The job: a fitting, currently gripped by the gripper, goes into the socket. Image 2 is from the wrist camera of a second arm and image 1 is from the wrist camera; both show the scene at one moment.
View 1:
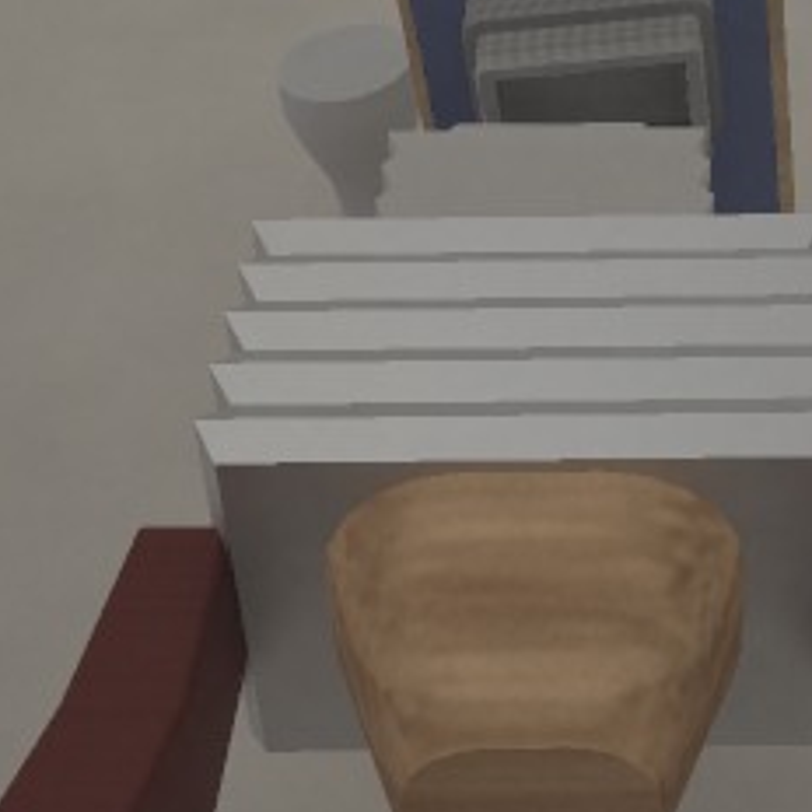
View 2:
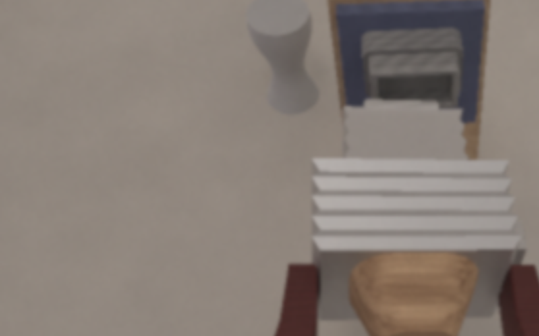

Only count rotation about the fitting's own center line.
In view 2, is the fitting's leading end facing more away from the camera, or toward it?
Away
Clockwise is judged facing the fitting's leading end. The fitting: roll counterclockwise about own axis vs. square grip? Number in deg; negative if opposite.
-1
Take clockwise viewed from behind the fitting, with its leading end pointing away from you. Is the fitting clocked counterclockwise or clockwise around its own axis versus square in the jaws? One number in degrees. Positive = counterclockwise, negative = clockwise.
1
